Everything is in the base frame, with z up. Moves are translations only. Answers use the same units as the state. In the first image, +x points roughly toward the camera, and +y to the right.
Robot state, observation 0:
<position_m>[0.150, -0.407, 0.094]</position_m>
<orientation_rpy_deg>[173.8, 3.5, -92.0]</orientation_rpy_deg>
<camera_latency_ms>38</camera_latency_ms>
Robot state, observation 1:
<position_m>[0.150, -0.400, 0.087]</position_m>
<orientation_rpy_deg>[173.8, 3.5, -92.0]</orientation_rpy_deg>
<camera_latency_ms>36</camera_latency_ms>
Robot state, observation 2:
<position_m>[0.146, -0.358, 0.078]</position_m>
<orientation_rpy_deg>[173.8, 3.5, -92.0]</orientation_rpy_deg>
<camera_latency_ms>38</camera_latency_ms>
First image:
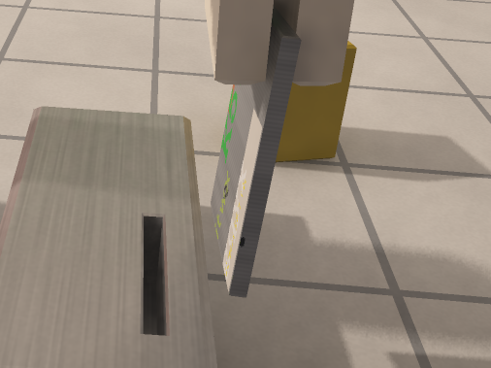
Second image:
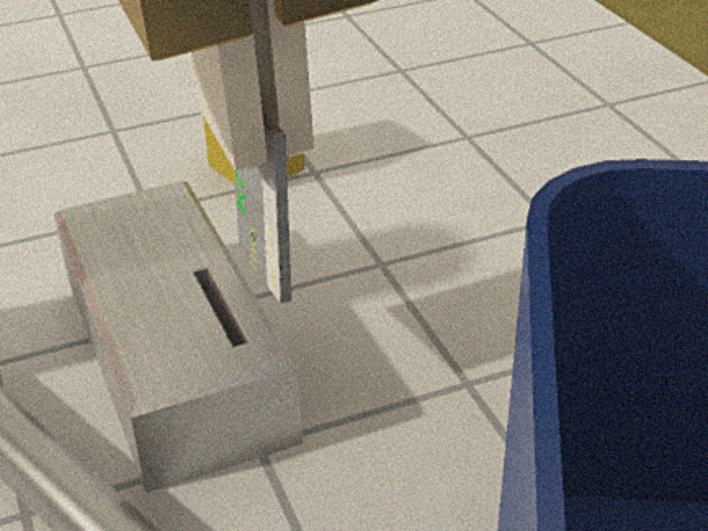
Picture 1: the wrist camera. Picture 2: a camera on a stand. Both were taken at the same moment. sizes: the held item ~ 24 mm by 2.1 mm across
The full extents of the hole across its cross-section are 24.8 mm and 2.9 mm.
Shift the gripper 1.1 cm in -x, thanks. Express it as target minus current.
[-0.011, 0.000, 0.000]
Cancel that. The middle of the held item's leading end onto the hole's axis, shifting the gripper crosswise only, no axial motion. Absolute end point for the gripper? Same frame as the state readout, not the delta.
[0.146, -0.367, 0.078]
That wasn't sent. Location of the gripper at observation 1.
[0.150, -0.400, 0.087]
